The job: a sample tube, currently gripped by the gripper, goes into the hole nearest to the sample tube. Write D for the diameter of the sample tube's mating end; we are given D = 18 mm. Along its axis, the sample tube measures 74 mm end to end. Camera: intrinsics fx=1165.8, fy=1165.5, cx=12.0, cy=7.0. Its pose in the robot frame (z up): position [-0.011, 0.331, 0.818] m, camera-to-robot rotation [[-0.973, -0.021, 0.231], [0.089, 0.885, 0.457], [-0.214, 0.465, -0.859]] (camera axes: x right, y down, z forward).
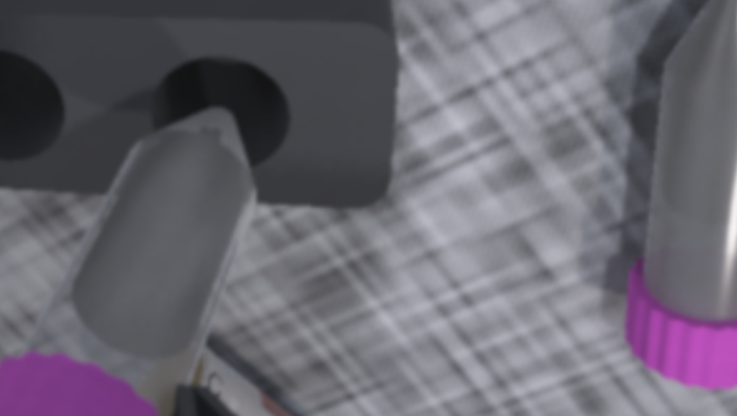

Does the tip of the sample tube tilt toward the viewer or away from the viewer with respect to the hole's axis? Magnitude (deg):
2 degrees toward
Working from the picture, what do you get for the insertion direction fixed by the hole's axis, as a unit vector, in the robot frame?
[0.00, 0.00, -1.00]
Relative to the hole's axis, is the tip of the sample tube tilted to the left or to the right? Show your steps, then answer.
Tip at (219, 120)
50 mm back along its center line: (107, 365)
If it were straight, that would be at (190, 373)
The difference has a component of 84.3 px to the left
At about 9.24 px/mm, that's 84.3 / 9.24 = 9.1 mm
Its tail end leans asin(9.1 / 50) = 10° that way, so its tip points to the right
Final answer: right
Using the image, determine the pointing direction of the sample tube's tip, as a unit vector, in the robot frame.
[-0.19, -0.02, -0.98]
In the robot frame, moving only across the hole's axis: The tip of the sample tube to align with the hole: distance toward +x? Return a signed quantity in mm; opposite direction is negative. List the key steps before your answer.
Move to the right ≈ 0.0 mm, along [-0.99, 0.10, 0.00]
Move away from the viewer ≈ 1.0 mm, along [0.10, 0.99, 0.00]
x: 0.0 × -0.99 + 1.0 × 0.1 = 0.1 mm
Final answer: 0.1
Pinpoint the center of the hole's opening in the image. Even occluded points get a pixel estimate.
(219, 115)
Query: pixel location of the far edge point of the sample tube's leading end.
(217, 132)
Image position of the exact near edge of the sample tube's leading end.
(220, 107)
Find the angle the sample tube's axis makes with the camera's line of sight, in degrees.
37
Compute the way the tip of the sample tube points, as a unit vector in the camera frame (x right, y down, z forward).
[0.39, -0.47, 0.79]
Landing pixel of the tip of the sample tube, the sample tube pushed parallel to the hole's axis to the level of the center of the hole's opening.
(220, 110)
